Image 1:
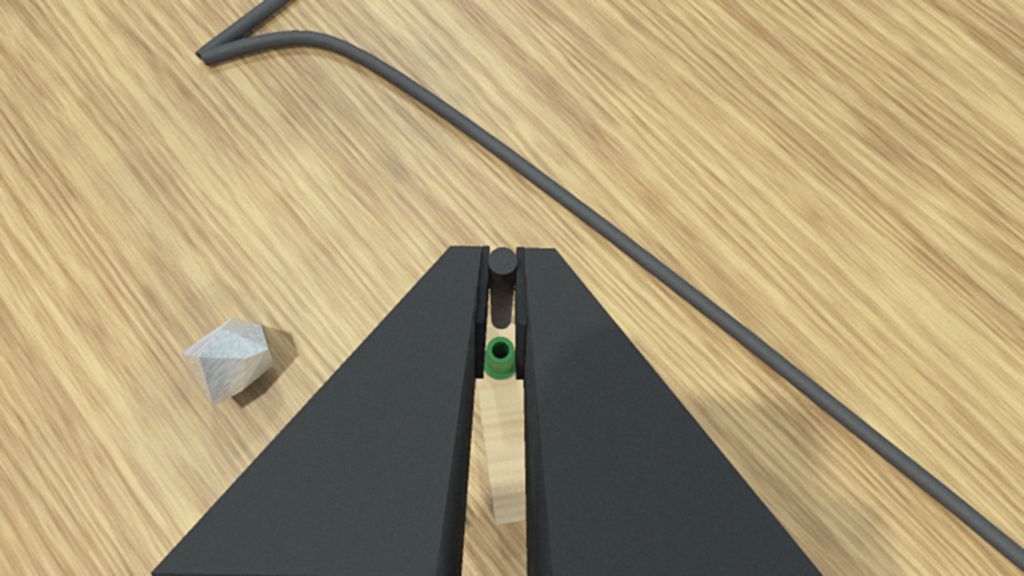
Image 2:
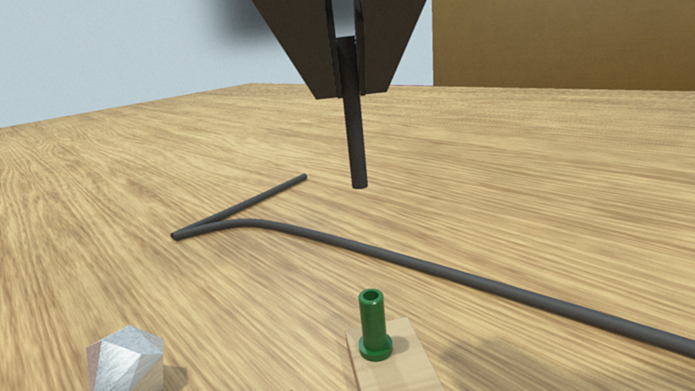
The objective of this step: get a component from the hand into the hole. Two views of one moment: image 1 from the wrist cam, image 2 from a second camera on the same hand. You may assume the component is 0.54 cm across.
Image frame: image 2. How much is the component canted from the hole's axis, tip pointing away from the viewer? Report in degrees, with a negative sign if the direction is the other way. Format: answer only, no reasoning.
0
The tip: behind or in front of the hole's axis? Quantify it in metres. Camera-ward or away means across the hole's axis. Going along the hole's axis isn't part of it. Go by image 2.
Behind, 0.0001 m
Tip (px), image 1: (501, 319)
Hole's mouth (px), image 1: (500, 350)
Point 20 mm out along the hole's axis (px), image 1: (500, 338)
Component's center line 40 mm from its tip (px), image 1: (502, 271)
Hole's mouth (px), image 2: (370, 295)
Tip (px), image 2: (360, 186)
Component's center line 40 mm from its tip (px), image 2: (347, 60)
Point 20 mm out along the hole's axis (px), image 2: (366, 249)
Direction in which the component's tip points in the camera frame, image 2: [0.10, 0.92, 0.38]
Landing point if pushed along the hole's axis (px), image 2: (370, 295)
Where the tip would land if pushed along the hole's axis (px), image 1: (500, 349)
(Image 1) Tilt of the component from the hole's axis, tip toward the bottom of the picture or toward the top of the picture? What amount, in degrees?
0 degrees
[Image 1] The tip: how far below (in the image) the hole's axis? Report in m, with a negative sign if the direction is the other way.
-0.0001
